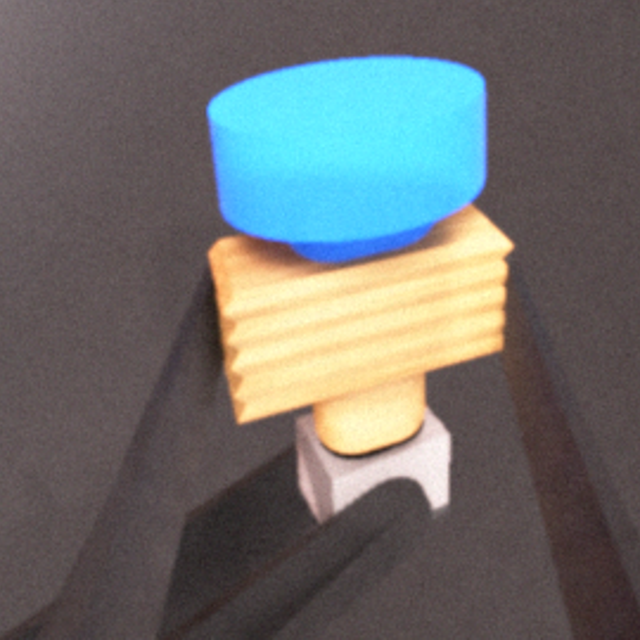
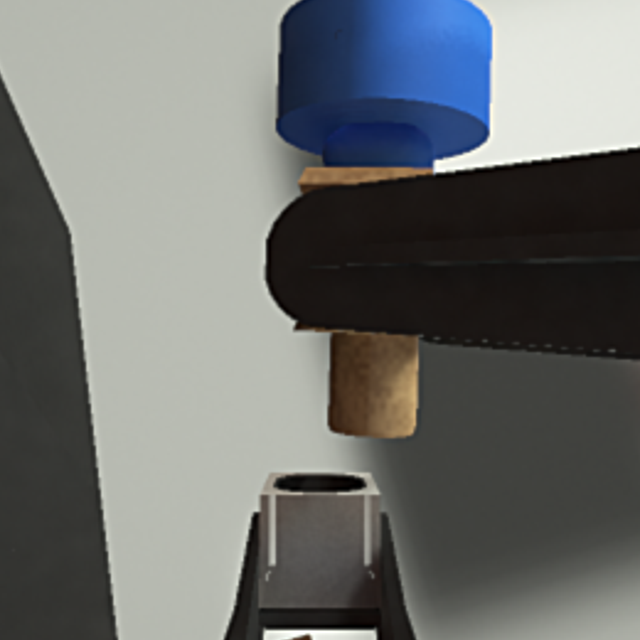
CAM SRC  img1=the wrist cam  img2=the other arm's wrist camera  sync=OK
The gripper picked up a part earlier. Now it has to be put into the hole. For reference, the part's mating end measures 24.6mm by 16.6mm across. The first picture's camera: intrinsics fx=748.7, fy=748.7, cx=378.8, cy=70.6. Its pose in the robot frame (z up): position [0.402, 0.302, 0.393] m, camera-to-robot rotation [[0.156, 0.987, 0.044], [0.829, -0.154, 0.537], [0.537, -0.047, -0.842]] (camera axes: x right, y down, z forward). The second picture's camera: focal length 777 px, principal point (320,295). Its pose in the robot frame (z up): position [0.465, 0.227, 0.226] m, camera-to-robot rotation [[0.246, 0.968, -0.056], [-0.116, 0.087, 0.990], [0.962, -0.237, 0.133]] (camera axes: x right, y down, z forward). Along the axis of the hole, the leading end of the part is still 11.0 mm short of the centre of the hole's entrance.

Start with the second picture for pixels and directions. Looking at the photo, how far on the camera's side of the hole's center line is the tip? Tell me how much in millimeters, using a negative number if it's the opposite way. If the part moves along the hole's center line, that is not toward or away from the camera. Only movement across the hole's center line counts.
4.7
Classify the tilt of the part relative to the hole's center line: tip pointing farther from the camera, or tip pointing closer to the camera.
farther
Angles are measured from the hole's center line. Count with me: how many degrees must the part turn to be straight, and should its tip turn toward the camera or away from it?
3 degrees, toward the camera.
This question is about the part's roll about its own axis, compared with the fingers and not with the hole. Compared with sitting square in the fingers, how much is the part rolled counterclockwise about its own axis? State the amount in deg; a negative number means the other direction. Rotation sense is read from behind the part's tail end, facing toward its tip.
18
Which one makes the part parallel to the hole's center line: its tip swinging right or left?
right
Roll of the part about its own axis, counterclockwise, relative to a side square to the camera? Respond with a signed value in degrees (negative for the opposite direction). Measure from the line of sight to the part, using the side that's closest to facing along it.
-4
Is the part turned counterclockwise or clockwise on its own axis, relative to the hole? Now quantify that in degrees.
clockwise, 8°
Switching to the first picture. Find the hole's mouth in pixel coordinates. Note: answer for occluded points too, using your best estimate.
(371,425)
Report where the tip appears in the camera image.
(370,419)
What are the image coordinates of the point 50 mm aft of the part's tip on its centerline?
(357,217)
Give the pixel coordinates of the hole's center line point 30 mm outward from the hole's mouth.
(368,314)
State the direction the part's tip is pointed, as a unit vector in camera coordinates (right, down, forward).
[0.05, 0.95, 0.31]
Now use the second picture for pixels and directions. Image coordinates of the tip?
(372,428)
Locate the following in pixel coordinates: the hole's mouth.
(319,482)
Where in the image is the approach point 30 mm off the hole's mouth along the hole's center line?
(319,332)
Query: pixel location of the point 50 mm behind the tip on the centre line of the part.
(380,173)
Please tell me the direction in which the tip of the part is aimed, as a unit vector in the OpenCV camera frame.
[-0.04, 1.00, -0.03]
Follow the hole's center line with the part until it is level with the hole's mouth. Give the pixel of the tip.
(372,486)
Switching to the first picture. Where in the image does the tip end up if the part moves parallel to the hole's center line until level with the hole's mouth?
(371,461)
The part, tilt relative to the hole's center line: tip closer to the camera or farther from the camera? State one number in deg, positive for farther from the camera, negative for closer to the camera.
3
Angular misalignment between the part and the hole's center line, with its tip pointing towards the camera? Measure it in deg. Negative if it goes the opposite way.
-3
